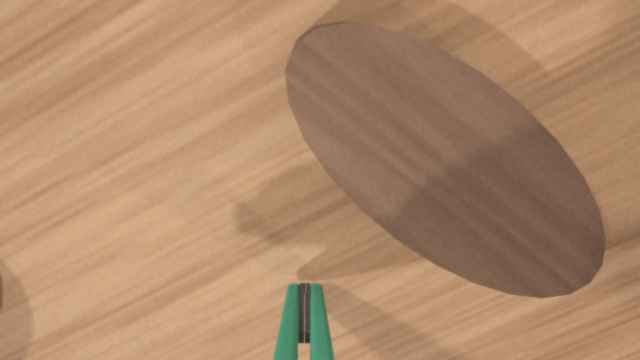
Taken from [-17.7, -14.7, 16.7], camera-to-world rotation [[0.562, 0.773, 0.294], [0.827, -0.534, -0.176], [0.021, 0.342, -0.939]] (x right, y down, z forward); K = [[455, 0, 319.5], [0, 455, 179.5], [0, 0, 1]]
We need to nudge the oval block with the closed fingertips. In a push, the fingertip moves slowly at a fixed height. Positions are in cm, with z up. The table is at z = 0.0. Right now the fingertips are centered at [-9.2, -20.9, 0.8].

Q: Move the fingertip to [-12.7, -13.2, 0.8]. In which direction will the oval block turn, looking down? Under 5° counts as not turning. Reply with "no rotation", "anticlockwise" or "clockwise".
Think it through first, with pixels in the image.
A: The push goes from [305, 288] to [425, 111].
In the image, it goes mostly up.
The center of mass is at [443, 161]. Projected to the push's height, it's at [437, 155].
The push's line passes left of the center of mass.
Pushing up, left of the center of mass, turns it clockwise.
Answer: clockwise

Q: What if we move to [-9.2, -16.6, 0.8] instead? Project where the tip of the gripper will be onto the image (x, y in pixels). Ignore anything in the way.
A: [394, 234]

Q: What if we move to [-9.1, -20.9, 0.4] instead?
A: [305, 284]
